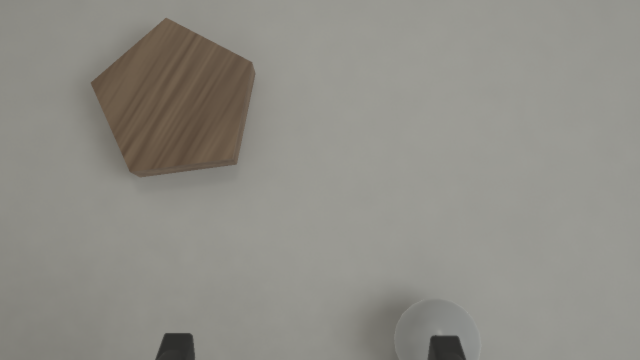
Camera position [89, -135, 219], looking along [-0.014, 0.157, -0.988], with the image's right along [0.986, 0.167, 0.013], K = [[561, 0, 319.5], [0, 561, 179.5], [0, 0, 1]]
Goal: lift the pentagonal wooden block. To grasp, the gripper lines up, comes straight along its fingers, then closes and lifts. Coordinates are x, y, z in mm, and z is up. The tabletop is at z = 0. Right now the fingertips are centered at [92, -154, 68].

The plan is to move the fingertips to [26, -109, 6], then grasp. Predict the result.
It slips out as the fingers close.

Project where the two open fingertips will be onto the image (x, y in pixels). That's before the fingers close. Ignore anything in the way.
[82, 173] and [241, 175]

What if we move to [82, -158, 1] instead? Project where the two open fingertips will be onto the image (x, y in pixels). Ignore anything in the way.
[204, 328] and [366, 330]

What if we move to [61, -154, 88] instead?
[40, 334] and [311, 336]

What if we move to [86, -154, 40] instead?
[195, 330] and [391, 332]

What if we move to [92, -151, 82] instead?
[185, 338] and [442, 341]

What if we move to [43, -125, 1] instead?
[121, 223] and [278, 225]

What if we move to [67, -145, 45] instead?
[134, 288] and [335, 290]

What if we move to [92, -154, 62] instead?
[199, 342] and [423, 344]
